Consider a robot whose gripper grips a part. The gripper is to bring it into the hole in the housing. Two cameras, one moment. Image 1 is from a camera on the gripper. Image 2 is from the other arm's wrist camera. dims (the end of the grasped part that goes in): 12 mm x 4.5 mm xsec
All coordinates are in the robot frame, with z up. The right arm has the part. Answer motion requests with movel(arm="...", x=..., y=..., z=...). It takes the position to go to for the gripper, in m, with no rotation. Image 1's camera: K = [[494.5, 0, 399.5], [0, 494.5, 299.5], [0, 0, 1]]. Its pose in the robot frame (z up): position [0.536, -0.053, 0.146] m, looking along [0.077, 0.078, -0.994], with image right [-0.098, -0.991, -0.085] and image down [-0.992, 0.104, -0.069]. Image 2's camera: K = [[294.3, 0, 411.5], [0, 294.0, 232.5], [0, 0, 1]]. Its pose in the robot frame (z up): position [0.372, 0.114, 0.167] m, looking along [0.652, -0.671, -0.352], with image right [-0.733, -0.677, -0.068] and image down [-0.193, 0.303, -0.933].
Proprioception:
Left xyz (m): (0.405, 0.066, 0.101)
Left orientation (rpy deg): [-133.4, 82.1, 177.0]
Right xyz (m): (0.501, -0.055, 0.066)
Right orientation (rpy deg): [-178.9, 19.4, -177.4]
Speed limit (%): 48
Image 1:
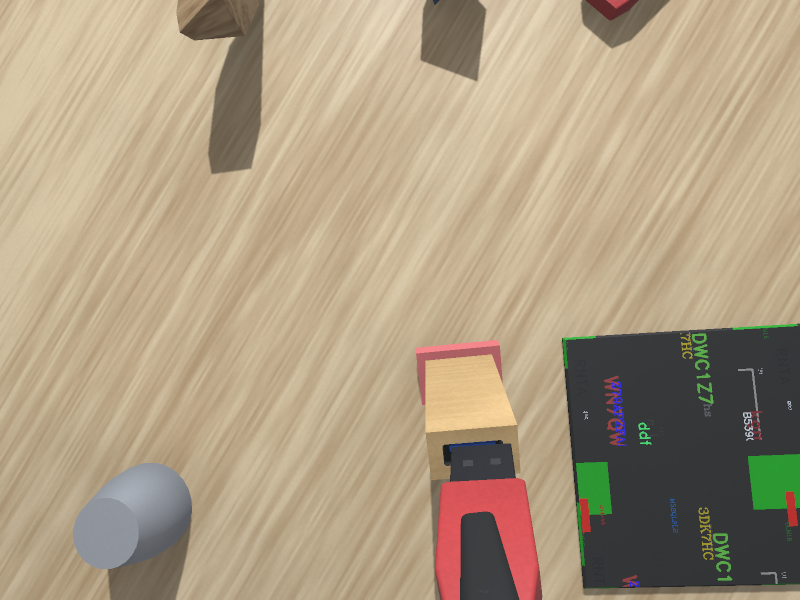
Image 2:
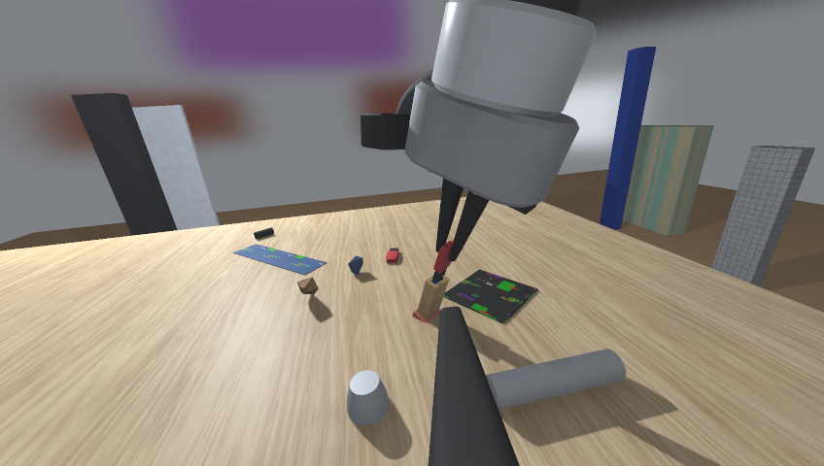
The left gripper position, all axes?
(0.405, 0.066, 0.101)
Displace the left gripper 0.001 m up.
movel(arm="left", x=0.405, y=0.066, z=0.102)
